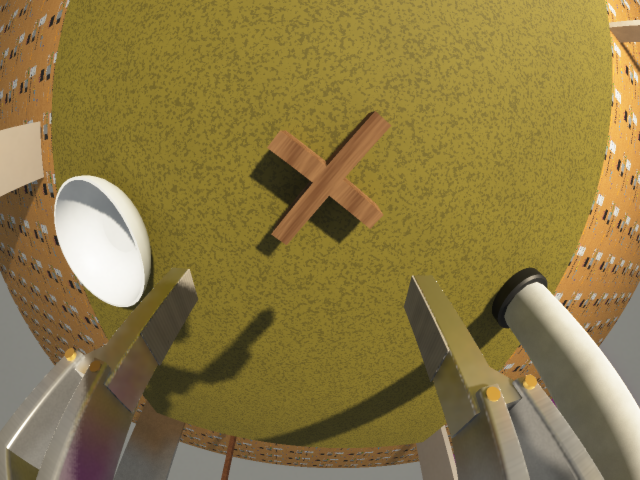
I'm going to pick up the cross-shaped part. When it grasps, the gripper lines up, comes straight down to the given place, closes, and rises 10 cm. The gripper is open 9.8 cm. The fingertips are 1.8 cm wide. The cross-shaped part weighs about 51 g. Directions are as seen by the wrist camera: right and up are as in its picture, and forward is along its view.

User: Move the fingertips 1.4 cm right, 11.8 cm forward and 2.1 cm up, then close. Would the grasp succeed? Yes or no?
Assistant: No

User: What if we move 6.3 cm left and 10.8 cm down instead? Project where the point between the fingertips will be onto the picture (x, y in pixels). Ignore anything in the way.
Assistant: [203, 447]

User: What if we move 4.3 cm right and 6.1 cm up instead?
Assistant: [393, 154]
